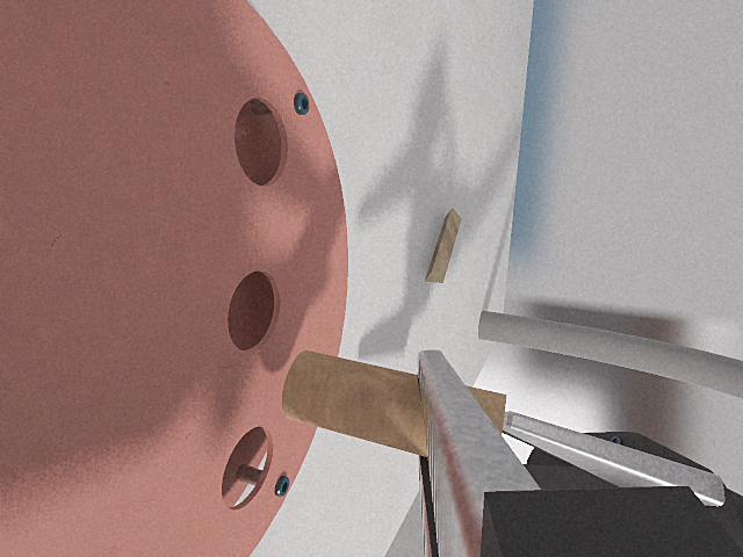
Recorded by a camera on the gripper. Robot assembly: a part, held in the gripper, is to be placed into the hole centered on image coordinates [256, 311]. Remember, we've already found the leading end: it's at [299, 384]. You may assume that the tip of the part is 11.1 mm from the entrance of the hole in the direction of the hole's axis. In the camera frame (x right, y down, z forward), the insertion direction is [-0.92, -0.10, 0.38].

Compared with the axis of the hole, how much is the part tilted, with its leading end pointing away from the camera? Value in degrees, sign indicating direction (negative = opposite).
-5
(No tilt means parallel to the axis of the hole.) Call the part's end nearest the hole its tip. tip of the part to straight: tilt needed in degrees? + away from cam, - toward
+5°
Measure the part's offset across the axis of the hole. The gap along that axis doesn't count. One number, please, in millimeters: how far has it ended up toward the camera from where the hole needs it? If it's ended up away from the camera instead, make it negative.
-11.6 mm
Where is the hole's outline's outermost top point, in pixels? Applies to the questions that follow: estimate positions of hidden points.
[266, 272]
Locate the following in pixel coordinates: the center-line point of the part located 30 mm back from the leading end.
[406, 410]
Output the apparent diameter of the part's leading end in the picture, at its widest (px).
71 px
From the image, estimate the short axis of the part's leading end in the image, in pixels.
28 px
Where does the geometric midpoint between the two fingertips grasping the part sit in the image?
[429, 408]
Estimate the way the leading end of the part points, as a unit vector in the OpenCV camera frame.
[-0.94, -0.14, 0.30]
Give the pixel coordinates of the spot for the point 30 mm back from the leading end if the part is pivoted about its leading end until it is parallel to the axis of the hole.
[404, 408]
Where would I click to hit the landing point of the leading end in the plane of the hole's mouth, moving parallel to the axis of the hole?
[265, 376]
